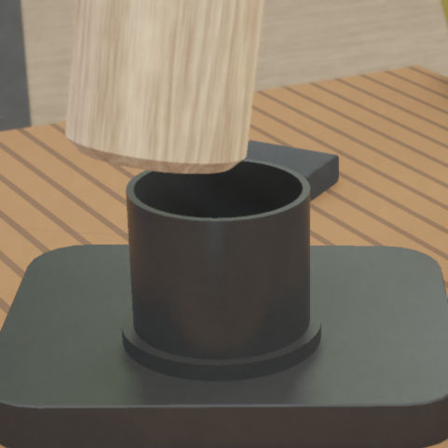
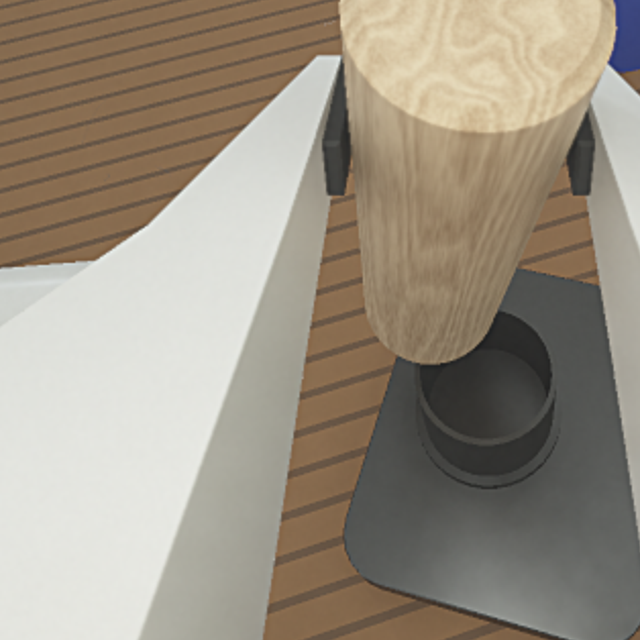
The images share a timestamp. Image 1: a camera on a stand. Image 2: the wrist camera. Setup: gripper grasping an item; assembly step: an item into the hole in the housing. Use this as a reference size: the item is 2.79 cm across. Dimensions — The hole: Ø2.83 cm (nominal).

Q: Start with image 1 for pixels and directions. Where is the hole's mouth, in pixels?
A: [218, 187]
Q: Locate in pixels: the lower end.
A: [155, 156]
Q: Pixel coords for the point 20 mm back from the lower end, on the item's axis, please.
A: [168, 27]
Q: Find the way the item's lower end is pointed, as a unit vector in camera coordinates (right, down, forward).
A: [-0.15, 0.95, 0.27]
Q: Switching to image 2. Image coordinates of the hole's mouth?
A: [485, 371]
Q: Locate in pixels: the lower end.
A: [430, 299]
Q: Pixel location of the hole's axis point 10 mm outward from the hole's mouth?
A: [484, 354]
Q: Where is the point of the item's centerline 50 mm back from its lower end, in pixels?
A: [443, 218]
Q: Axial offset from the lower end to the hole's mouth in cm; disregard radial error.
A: 1.03 cm
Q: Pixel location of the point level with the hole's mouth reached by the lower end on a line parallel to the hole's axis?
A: [433, 318]
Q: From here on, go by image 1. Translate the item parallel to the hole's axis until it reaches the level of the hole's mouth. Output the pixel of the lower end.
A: [158, 217]
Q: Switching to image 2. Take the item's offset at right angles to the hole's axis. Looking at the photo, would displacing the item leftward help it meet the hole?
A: No
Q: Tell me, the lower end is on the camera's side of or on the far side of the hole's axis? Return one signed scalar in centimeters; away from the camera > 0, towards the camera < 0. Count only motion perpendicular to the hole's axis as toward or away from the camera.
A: 1.35
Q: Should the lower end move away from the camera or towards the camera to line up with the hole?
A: Towards
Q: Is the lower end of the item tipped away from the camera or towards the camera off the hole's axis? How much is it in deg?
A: Away, 10 deg
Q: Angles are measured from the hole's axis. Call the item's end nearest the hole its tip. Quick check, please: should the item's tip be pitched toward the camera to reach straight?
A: Yes
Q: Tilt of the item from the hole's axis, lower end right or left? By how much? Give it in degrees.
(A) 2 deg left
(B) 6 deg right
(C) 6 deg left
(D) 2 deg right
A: C
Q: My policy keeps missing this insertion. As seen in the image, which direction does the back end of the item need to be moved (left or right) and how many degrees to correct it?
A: Left, 6 degrees
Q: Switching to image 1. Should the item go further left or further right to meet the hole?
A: right
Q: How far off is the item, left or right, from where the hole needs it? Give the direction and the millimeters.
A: 9.9 mm left
